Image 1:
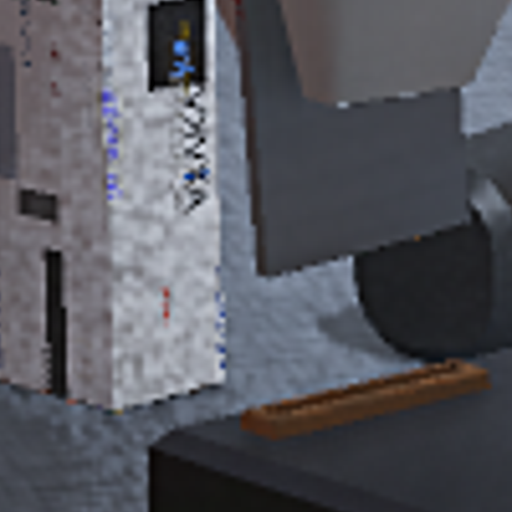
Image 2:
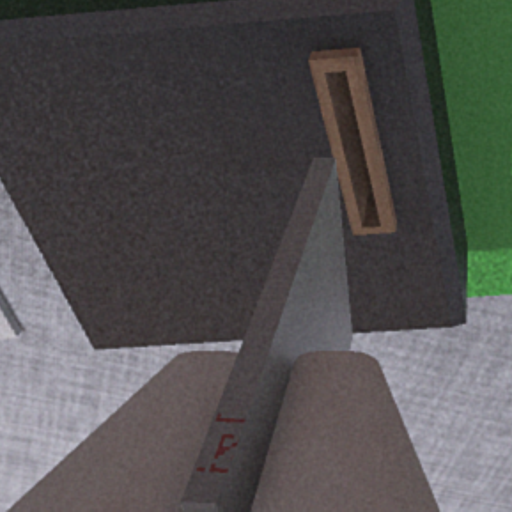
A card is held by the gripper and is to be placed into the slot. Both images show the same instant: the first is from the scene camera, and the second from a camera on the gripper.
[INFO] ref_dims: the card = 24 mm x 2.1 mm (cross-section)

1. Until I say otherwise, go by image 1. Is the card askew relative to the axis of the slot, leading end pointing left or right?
Right
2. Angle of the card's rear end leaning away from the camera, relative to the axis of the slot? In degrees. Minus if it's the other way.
-5.0
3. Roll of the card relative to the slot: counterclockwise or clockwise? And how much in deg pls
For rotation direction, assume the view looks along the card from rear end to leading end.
5.6° clockwise
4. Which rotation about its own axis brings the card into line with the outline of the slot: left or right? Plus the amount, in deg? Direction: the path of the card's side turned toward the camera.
5.6° right
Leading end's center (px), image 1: (364, 248)
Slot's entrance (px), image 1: (367, 388)
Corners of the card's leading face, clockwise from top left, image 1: (256, 275), (458, 218), (470, 223), (267, 280)
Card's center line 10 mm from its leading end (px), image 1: (357, 153)
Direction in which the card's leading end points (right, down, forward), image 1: [0.04, 0.95, 0.30]
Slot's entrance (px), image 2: (354, 154)
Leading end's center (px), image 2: (334, 252)
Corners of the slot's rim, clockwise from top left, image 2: (324, 72), (345, 70), (381, 226), (362, 228)
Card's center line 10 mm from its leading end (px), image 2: (310, 334)
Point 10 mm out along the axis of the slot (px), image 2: (341, 219)
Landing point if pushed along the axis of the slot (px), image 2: (354, 155)
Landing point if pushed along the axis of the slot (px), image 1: (367, 388)
